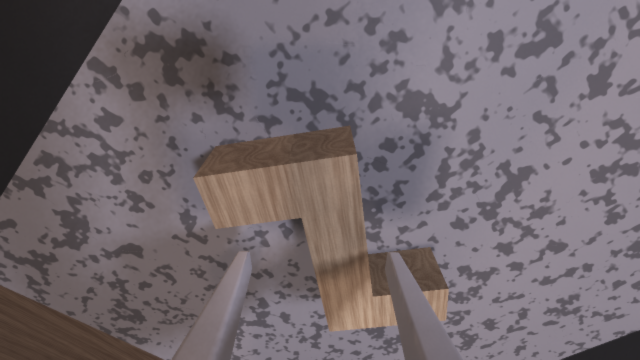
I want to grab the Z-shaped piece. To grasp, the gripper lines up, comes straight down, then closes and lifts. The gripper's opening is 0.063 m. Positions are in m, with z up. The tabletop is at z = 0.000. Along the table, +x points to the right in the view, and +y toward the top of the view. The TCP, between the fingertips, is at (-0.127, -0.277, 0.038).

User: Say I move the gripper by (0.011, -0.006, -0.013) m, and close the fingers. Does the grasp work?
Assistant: Yes.

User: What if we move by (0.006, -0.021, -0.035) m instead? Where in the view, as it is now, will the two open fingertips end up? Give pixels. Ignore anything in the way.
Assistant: (277, 242) and (382, 242)
